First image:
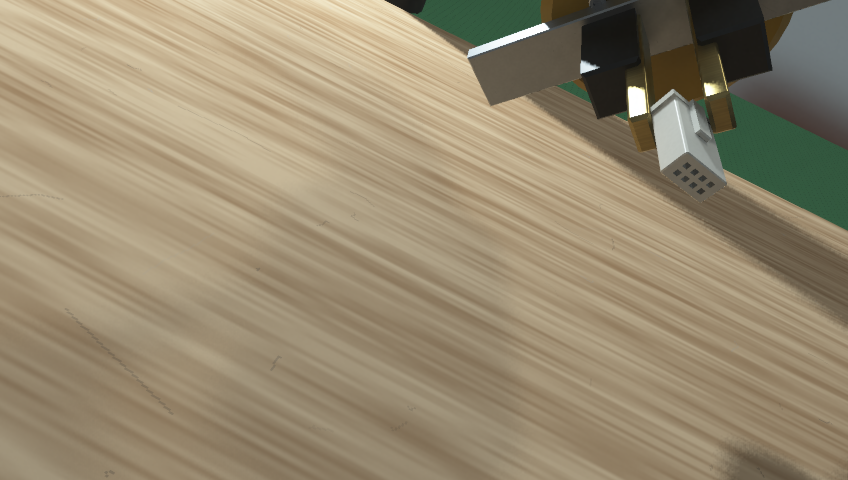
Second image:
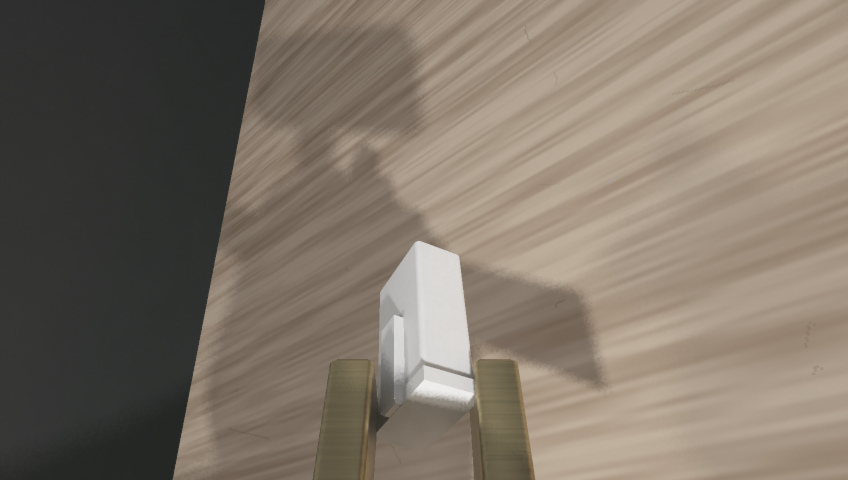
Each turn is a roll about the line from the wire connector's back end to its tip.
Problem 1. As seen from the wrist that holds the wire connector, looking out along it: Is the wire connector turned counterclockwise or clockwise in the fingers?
clockwise
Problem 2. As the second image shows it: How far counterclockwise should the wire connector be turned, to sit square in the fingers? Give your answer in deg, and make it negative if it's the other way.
28
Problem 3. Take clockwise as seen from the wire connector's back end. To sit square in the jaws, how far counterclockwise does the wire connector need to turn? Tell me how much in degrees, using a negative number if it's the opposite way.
28
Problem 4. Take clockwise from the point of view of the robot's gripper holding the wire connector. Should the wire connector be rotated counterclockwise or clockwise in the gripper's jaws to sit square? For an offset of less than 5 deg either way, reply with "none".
counterclockwise
